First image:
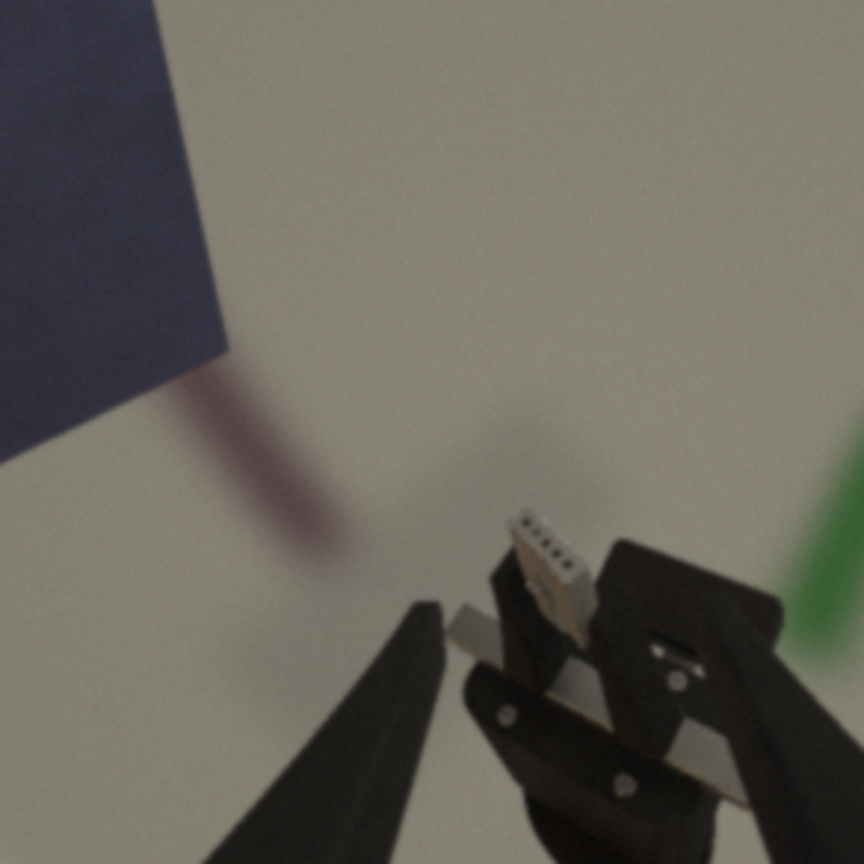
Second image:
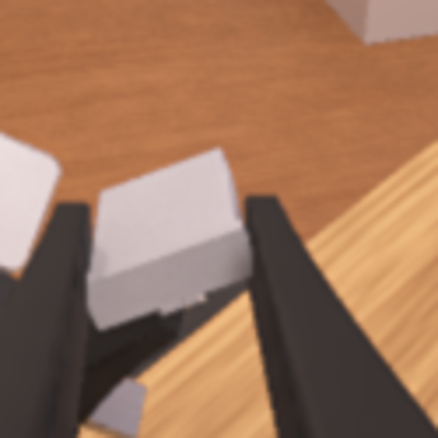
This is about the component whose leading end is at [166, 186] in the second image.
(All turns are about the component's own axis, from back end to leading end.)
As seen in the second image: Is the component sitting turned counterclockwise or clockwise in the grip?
Counterclockwise

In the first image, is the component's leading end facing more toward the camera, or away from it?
Toward

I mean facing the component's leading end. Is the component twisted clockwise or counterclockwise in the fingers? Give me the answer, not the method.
Clockwise
